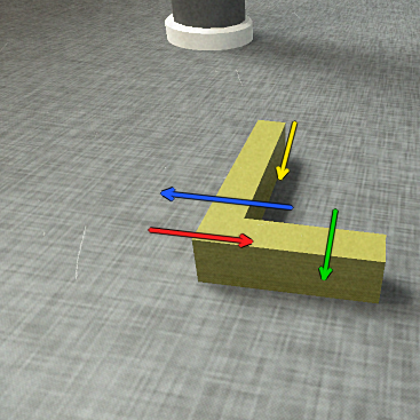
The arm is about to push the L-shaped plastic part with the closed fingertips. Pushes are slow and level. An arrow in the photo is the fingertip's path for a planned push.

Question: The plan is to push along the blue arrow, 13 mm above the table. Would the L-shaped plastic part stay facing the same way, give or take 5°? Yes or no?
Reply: No
